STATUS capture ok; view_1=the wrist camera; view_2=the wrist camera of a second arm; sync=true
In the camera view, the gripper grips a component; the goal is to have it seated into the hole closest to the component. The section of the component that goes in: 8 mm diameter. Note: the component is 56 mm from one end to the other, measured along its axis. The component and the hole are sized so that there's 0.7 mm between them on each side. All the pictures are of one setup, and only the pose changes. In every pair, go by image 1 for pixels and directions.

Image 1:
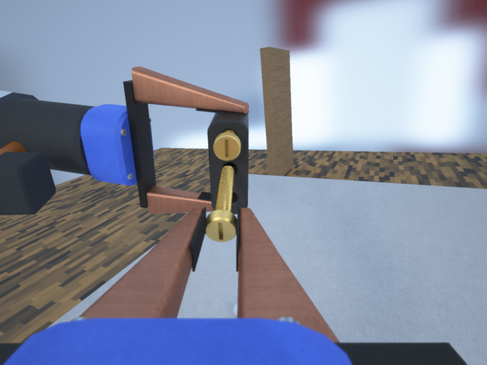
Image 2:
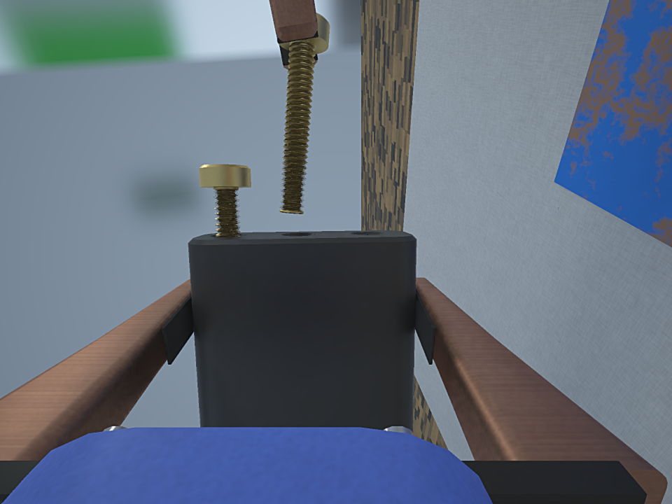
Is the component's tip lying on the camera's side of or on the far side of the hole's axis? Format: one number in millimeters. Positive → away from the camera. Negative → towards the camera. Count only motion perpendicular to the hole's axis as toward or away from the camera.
-2.0
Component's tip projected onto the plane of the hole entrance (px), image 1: [228, 166]
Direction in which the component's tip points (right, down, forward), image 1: [0.01, -0.53, 0.85]
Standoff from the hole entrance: 6.8 mm

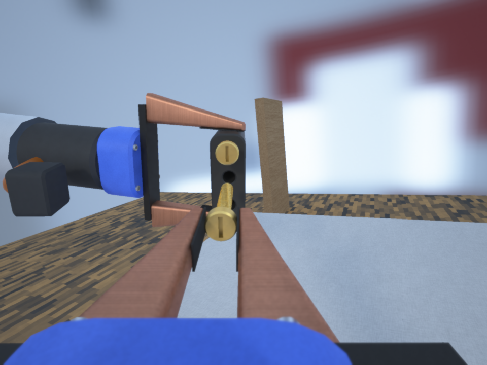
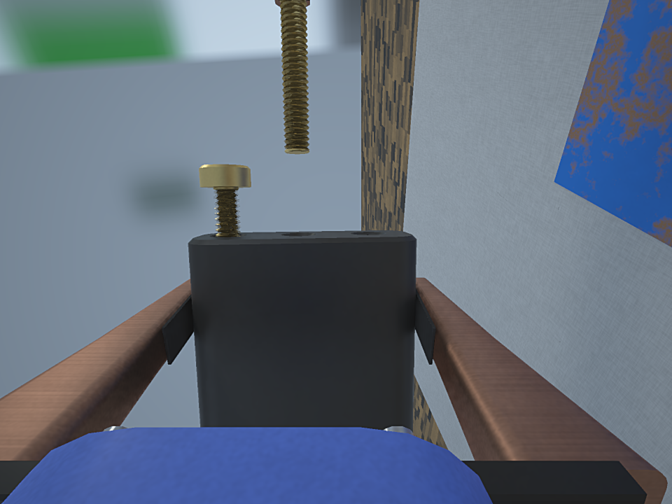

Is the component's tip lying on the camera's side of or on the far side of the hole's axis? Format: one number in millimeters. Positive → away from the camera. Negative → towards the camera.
0.0
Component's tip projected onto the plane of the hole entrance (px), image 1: [229, 177]
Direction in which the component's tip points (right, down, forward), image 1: [-0.01, -0.29, 0.96]
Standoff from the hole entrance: 25.2 mm

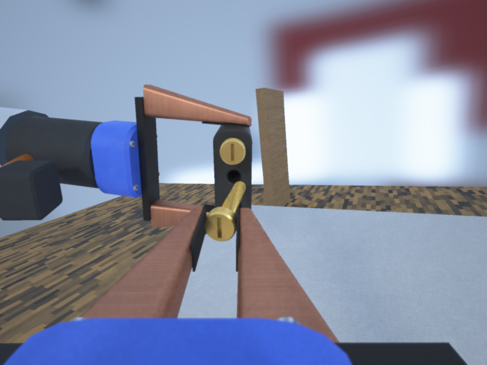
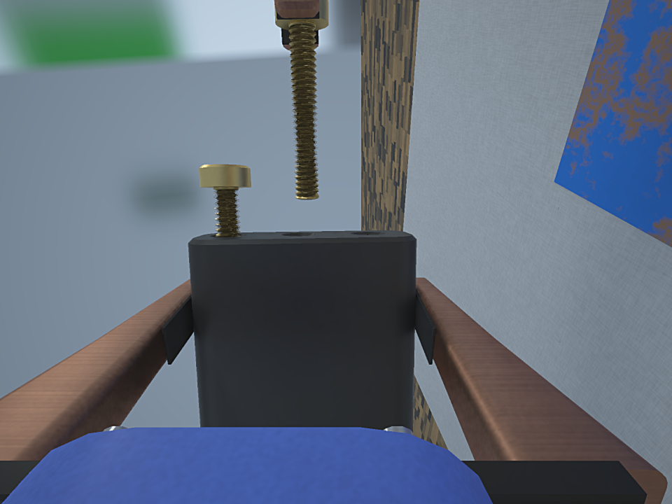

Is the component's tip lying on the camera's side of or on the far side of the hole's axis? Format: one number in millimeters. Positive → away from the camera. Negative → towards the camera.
2.5
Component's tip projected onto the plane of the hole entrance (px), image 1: [240, 181]
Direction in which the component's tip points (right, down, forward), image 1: [0.15, -0.32, 0.94]
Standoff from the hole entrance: 11.4 mm
